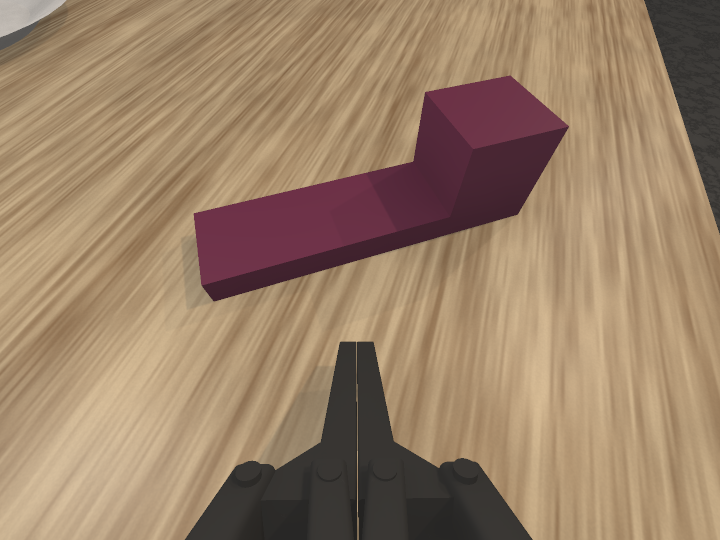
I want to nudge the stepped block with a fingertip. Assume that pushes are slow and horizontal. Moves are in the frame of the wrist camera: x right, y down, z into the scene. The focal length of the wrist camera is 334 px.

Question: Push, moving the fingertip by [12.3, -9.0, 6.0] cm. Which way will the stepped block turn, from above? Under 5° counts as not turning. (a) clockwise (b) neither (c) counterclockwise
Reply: b
